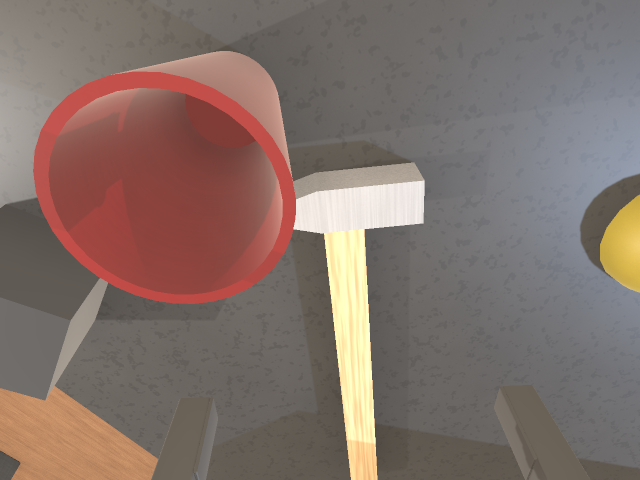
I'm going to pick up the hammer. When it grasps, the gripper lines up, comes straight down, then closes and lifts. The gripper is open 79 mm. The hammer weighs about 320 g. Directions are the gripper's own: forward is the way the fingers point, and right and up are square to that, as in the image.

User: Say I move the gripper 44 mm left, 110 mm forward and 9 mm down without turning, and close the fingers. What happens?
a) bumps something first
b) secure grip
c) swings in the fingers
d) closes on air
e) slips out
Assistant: a
